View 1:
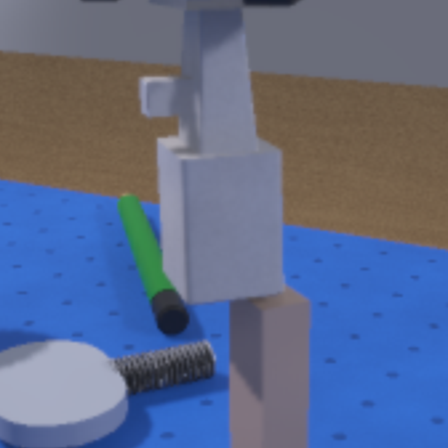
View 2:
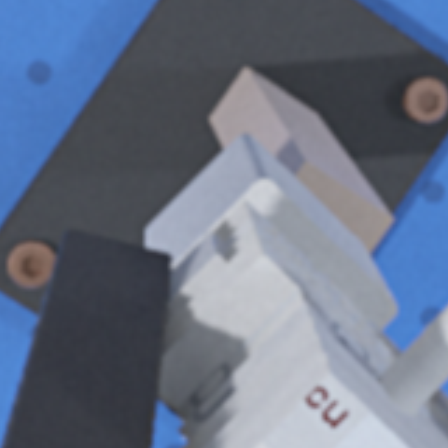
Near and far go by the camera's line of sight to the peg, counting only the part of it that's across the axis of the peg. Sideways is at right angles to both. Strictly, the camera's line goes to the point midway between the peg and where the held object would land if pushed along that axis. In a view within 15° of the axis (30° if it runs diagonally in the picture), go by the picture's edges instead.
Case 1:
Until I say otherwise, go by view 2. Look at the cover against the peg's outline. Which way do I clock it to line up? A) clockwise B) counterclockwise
B
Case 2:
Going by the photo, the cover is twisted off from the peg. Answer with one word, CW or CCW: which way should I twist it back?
CCW
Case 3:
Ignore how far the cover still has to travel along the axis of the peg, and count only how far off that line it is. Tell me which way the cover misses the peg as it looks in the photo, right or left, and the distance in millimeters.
Left, 7.4 millimeters
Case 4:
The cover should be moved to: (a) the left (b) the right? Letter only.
b
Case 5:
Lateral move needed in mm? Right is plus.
7.4 mm
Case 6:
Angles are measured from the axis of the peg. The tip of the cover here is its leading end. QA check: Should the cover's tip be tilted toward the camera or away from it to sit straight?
The tip should be tilted 2.3° toward the camera.
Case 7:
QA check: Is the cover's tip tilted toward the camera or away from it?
The tip is tilted 2.3° away from the camera.
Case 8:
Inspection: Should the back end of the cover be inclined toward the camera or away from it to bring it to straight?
The back end should be inclined 2.3° away from the camera.
